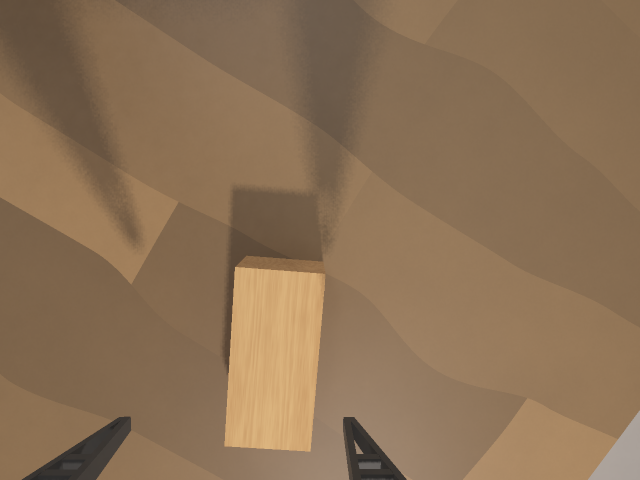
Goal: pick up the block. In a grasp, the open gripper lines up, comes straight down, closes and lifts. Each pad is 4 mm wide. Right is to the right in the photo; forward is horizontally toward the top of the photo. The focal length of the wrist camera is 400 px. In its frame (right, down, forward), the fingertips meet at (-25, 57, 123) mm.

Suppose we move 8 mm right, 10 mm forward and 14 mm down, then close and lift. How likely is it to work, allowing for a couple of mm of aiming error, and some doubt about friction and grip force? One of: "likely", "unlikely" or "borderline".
unlikely

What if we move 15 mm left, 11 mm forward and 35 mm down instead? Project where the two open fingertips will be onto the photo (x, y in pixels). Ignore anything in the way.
(130, 346) and (296, 347)

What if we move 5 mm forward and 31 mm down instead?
(166, 365) and (336, 366)

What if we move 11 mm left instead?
(93, 424) and (306, 424)
